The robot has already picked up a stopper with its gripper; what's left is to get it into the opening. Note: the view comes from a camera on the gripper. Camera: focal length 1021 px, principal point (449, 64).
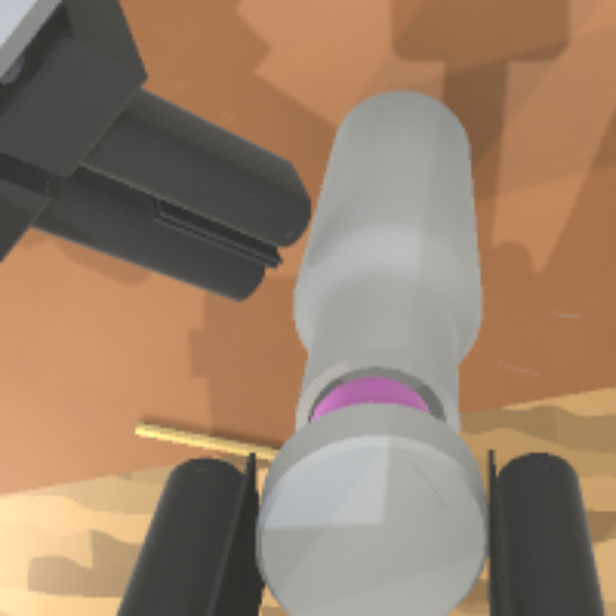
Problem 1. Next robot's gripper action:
Tilt the stopper's back end 3.9 deg to the left and 4.3 deg further from the camera, pivoting on its leading end. Shift the stopper 0.9 mm to the right and 4.0 mm further from the camera. Then push it straight in.

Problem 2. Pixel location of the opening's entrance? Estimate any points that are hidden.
(377, 427)

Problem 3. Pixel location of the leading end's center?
(371, 433)

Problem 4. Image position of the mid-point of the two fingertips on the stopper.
(374, 518)

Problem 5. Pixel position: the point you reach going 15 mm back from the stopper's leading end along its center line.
(373, 490)

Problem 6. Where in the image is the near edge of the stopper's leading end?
(376, 377)

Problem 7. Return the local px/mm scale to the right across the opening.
5.9

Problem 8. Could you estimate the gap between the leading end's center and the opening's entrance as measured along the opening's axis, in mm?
6.9 mm

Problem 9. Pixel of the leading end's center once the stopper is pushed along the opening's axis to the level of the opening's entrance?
(374, 407)
